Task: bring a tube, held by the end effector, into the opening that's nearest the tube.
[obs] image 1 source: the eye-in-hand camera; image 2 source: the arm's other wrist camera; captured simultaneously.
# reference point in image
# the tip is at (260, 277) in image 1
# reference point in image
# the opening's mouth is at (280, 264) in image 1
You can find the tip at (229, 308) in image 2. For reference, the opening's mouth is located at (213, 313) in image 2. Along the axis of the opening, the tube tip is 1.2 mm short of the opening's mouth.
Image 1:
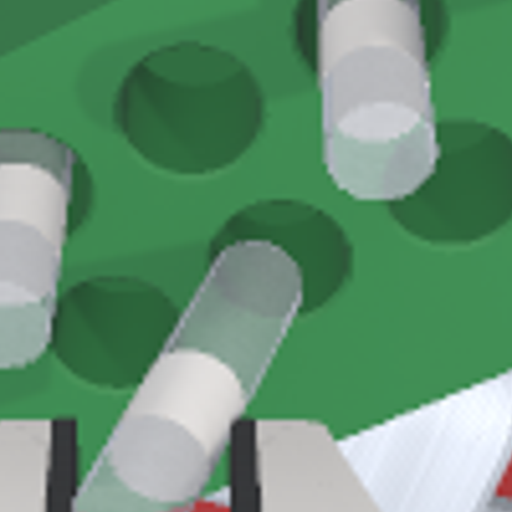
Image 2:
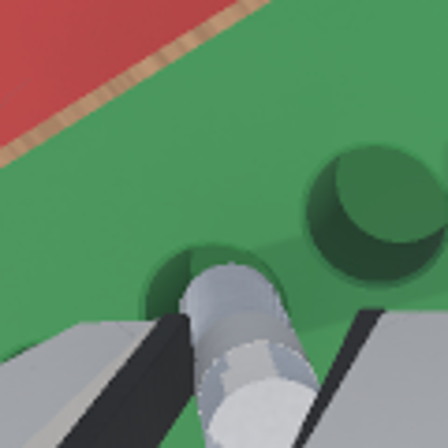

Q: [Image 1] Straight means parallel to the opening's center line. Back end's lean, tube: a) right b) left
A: b

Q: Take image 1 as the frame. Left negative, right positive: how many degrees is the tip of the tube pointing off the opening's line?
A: 17°
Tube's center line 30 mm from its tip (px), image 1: (151, 472)
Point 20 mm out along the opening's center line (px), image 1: (282, 393)
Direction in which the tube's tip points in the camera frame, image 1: [0.32, -0.57, 0.75]
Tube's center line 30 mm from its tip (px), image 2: (261, 407)
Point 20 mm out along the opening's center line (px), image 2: (152, 381)
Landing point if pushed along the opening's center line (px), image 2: (232, 305)
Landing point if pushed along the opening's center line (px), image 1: (260, 270)

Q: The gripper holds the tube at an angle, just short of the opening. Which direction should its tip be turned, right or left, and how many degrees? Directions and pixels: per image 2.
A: Right, 17 degrees

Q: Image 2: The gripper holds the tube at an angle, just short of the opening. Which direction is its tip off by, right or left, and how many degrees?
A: Left, 17 degrees
